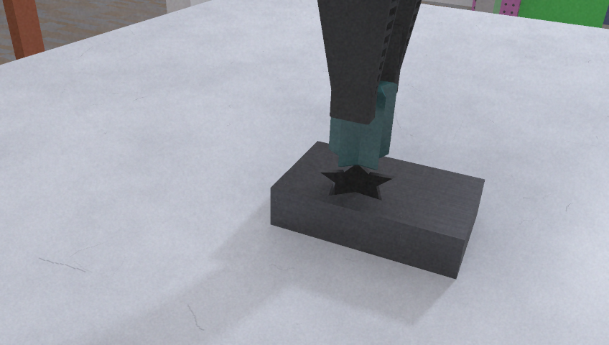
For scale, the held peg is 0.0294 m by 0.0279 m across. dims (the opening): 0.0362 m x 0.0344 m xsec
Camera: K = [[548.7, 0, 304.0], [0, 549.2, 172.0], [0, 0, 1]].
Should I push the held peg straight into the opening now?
Yes. It's lined up and straight, so guide it straight in.
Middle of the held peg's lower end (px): (358, 158)
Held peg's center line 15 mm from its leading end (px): (360, 129)
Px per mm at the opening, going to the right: 2.1
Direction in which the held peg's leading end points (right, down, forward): [-0.04, 0.87, 0.48]
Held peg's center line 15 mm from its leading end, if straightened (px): (360, 129)
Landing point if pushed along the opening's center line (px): (356, 178)
